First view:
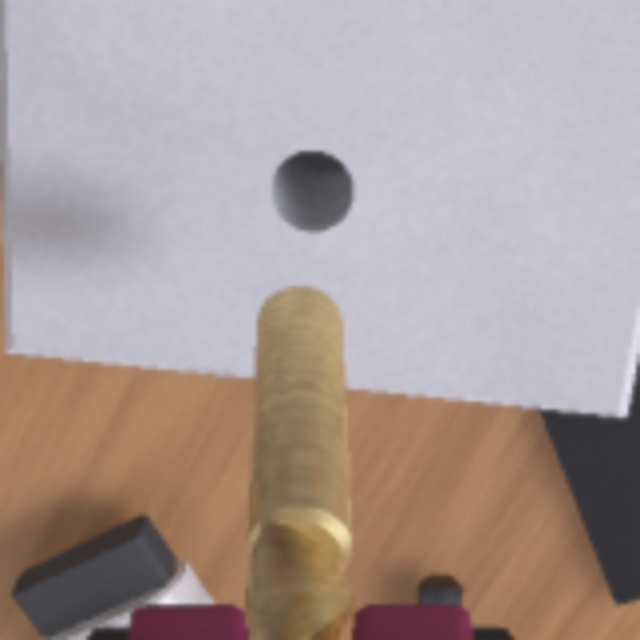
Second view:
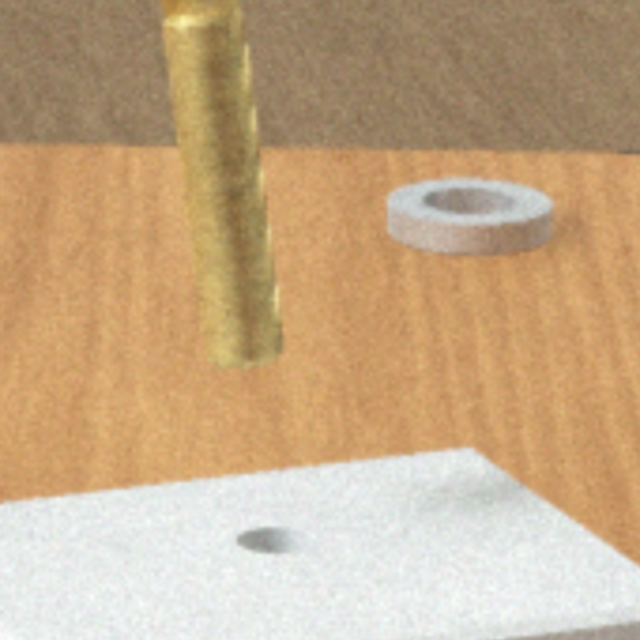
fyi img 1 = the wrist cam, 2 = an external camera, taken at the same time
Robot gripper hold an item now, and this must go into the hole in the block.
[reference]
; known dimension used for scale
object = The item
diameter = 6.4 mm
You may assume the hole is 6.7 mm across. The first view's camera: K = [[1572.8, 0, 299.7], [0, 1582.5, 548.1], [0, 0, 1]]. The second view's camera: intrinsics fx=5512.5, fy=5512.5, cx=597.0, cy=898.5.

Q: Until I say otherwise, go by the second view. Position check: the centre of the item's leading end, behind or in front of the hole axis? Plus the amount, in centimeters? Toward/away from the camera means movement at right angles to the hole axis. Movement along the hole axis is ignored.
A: 0.47 cm behind
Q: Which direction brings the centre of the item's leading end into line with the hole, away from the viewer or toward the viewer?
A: Toward
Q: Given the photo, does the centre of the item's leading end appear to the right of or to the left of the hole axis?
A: Left
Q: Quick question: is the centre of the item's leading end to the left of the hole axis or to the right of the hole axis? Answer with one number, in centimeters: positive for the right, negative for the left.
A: -0.26
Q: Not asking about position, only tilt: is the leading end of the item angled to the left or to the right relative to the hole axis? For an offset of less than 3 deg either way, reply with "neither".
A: Right
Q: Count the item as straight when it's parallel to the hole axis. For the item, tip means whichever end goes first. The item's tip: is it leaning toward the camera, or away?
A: toward
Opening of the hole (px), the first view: (312, 191)
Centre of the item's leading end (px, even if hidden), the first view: (299, 320)
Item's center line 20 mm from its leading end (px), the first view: (299, 477)
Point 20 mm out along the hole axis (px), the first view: (289, 282)
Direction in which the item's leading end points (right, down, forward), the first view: [0.00, -0.61, 0.79]
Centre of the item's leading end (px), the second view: (246, 360)
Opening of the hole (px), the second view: (277, 540)
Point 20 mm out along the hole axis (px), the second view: (279, 299)
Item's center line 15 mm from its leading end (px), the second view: (222, 176)
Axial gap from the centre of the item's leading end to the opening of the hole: 1.35 cm
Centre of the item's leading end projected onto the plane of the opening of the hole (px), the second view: (245, 520)
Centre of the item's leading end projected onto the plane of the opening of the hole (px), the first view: (313, 256)
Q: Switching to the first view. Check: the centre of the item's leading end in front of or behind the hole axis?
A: Behind
